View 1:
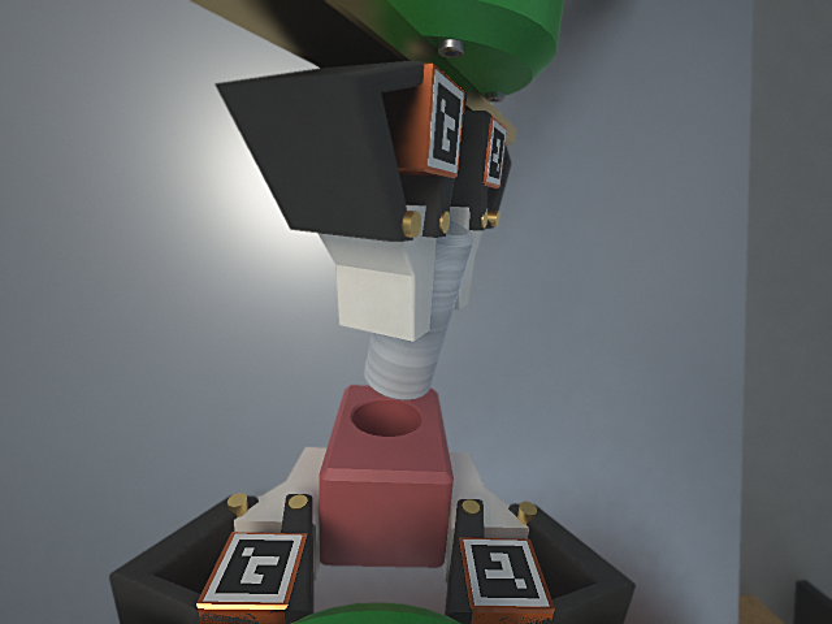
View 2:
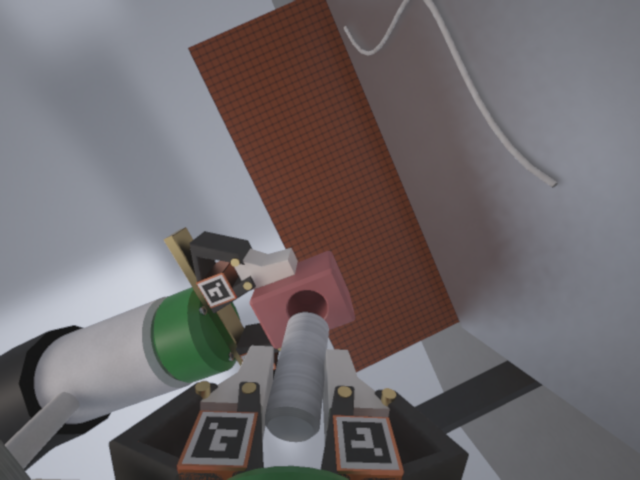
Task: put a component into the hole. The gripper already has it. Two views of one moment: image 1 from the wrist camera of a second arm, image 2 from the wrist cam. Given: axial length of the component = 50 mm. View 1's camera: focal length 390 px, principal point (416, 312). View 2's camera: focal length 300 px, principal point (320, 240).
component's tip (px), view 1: (396, 382)
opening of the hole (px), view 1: (387, 415)
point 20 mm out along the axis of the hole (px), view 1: (390, 356)
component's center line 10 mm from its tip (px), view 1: (403, 355)
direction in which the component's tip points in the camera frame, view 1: [-0.22, 0.87, 0.44]
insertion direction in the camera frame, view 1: [-0.07, 0.96, 0.28]
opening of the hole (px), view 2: (307, 308)
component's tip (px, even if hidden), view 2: (308, 325)
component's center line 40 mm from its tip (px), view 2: (295, 402)
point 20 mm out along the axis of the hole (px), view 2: (306, 331)
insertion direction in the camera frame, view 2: [-0.02, -0.30, 0.95]
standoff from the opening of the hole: 11.7 mm
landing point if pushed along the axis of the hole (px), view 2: (308, 312)
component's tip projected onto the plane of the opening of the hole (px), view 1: (394, 416)
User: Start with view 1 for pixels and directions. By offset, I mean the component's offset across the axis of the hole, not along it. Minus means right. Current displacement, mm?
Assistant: -2.4 mm
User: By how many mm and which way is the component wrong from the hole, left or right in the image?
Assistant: 2.4 mm right
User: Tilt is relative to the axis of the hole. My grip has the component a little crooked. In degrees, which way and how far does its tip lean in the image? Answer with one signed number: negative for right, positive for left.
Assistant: 8°
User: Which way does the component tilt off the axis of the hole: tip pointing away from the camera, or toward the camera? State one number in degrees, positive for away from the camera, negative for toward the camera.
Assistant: 11
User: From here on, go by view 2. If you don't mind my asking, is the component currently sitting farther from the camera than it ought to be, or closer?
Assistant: farther
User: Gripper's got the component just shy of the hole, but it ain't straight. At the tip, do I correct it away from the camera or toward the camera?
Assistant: Away
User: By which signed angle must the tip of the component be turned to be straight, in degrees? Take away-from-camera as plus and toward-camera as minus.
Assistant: +12°
